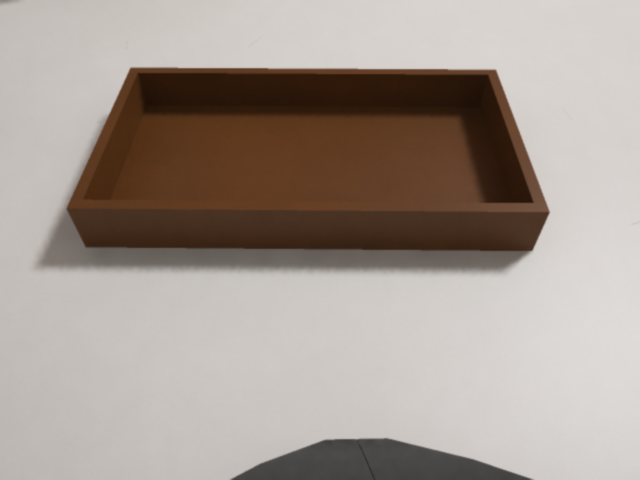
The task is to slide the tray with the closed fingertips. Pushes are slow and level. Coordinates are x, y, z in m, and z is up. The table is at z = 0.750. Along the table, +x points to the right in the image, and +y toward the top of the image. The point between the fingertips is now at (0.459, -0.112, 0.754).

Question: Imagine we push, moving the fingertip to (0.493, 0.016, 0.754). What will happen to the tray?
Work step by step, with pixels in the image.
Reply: The push goes from (356, 446) to (424, 131).
In the image, it goes mostly up.
The center of mass is at (310, 157).
The push's line passes right of the center of mass.
Pushing up, right of the center of mass, turns it counterclockwise.
Answer: It slides, and turns counterclockwise by about 35° (seen from above).
